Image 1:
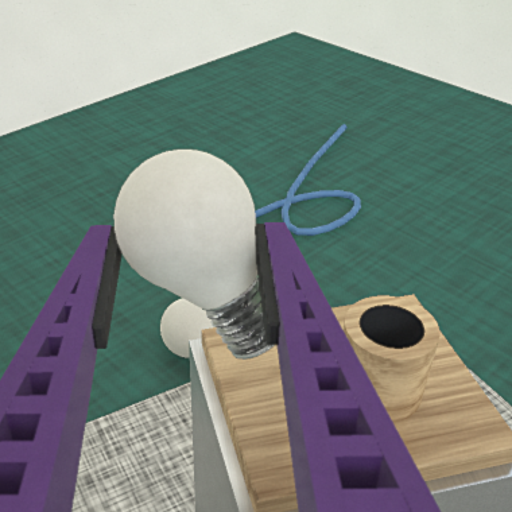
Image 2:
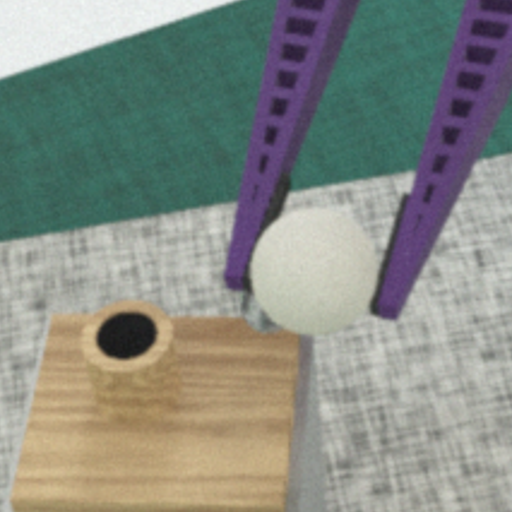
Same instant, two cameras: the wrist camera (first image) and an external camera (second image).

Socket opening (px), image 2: (126, 335)
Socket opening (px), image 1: (391, 325)
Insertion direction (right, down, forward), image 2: [0.01, 0.71, 0.71]
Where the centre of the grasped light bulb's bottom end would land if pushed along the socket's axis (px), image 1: (259, 362)

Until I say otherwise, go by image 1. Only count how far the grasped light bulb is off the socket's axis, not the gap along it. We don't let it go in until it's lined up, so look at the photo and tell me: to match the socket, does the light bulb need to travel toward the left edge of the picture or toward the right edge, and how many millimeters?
Toward the right edge, 28 mm

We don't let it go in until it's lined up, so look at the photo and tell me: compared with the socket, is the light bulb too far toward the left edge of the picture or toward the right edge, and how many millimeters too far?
Toward the left edge, 28 mm
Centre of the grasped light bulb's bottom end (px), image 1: (260, 339)

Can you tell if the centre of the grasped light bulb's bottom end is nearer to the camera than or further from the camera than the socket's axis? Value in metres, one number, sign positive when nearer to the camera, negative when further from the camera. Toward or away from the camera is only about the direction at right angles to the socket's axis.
0.018

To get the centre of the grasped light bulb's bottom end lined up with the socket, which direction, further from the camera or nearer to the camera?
Further

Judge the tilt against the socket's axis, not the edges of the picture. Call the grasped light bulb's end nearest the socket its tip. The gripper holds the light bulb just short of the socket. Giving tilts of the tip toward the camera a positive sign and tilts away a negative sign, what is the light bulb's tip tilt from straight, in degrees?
+8°

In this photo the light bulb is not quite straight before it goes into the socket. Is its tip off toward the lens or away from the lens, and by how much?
Toward the lens, 8°
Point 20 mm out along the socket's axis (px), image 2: (115, 281)
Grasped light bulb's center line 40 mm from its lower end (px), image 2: (330, 260)
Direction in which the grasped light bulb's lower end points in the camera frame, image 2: [-0.41, 0.33, 0.85]
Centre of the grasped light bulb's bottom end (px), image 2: (265, 305)
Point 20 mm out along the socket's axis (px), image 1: (407, 257)
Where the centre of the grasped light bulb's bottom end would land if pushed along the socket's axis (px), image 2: (267, 324)

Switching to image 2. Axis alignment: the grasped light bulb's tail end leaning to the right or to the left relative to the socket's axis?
Right

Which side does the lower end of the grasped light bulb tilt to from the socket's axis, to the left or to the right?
Left

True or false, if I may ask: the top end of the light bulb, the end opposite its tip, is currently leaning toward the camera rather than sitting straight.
True

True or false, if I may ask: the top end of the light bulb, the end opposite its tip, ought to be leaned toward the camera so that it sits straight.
False
